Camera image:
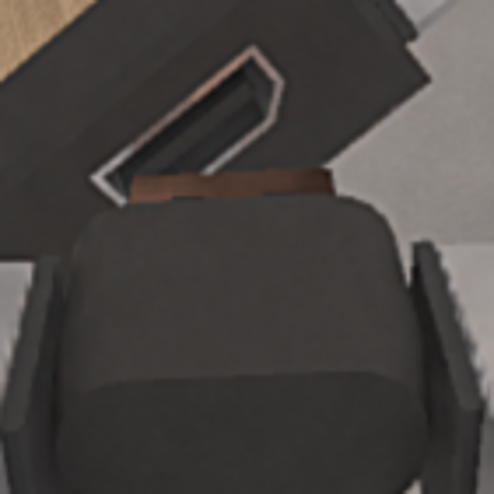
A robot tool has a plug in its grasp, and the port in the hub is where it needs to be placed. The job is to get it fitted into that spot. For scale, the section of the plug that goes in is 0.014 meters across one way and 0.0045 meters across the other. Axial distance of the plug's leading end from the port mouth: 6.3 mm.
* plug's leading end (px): (233, 198)
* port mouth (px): (196, 138)
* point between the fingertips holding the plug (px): (239, 341)
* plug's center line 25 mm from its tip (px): (242, 419)
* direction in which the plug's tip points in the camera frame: [-0.04, -0.49, 0.87]
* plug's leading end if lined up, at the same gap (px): (213, 178)
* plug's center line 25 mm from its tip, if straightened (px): (332, 419)
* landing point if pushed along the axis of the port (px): (215, 158)

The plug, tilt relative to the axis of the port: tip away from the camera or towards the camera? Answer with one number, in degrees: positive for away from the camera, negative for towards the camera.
+5

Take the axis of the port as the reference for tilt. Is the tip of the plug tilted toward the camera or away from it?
away

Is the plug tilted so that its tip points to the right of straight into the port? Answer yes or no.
yes

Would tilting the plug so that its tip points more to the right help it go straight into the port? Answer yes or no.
no

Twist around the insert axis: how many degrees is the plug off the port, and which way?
36°, clockwise

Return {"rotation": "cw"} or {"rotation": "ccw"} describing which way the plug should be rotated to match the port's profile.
{"rotation": "ccw"}

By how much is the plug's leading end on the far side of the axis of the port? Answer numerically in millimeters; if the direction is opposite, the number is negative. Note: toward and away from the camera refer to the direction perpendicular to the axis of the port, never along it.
+2.2
